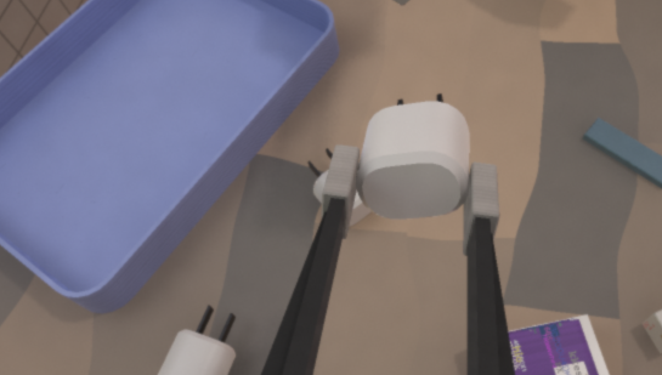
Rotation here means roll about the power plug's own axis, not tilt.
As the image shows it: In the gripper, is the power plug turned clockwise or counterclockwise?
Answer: Counterclockwise
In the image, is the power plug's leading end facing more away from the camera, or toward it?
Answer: Away
